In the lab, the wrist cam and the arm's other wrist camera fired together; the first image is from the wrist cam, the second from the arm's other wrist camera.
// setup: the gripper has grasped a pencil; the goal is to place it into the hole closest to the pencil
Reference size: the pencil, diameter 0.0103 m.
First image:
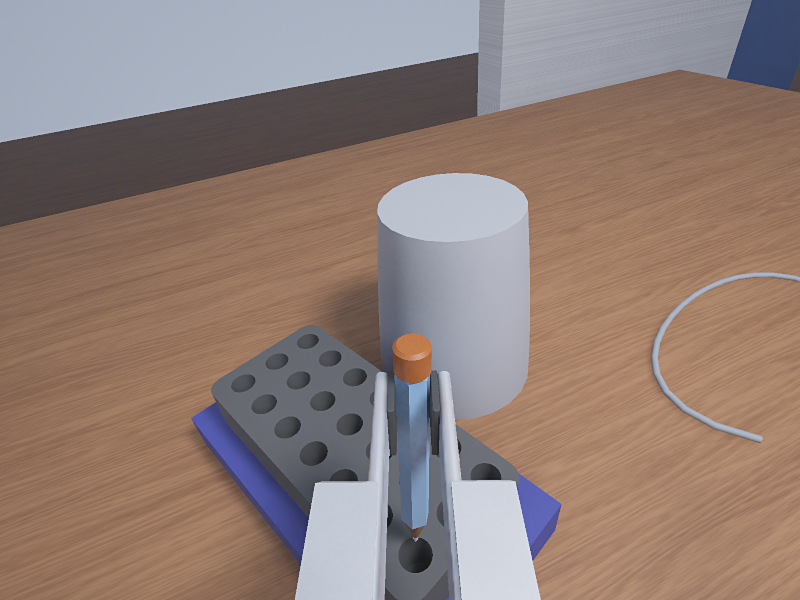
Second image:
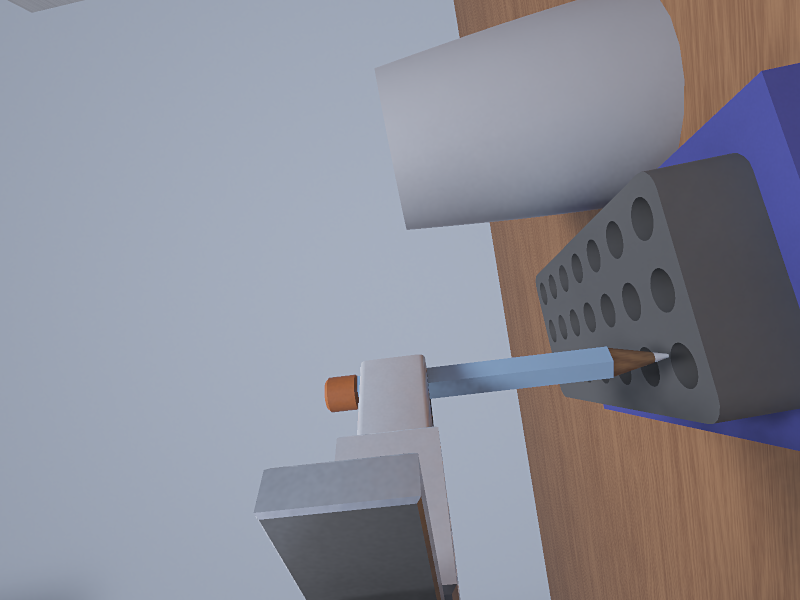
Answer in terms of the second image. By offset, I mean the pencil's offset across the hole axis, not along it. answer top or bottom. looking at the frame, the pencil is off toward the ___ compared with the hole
top
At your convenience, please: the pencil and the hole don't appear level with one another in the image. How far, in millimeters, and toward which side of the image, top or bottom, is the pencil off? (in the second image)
Toward the top, 3.5 mm
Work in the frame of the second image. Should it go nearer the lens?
Yes
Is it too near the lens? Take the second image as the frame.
No
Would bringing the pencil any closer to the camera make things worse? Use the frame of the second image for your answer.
No
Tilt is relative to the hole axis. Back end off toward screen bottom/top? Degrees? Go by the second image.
Toward screen top, 4°
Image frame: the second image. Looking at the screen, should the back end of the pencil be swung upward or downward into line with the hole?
downward
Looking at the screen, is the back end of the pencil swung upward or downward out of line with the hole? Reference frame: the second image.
upward
